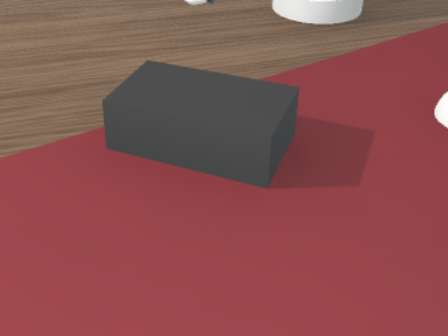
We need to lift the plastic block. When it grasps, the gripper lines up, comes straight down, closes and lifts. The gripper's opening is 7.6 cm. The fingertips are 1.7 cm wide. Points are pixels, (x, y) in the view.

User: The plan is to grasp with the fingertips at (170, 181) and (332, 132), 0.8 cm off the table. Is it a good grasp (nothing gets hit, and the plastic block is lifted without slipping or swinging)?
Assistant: No
